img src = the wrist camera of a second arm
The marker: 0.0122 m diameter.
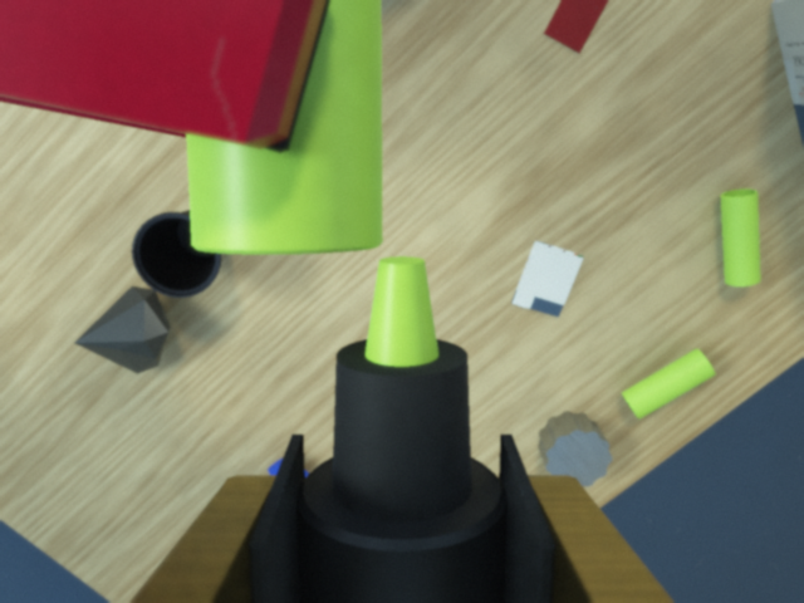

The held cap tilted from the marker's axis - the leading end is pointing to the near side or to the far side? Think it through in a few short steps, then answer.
Leading end at [289, 246]
10 mm back along its center line: [285, 118]
If it were straight, that would be at [284, 118]
The difference has a component of 0.8 px to the far side
At about 1.07 px/mm, that's 0.8 / 1.07 = 0.7 mm
Its rear end leans asin(0.7 / 10) = 4° that way, so its leading end points to the near side
Answer: near side

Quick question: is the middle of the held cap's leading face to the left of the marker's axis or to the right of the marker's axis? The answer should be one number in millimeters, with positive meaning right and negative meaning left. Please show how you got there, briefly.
Leading end at [289, 246], marker at [402, 260]
Gap along the axis ≈ 1.1 mm
Pushed straight on, it lands at [289, 260]
Its miss has a component of 112.1 px left
Scale that way ≈ 12.41 px/mm
Offset = 112.1 / 12.41 = 9.0 mm
Answer: -9.0
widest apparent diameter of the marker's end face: 45 px
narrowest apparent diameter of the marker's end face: 8 px
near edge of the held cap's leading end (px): [281, 254]
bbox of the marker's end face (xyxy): [379, 256, 424, 264]
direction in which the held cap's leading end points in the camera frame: [0.00, 0.99, 0.16]
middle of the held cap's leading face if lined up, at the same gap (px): [402, 246]
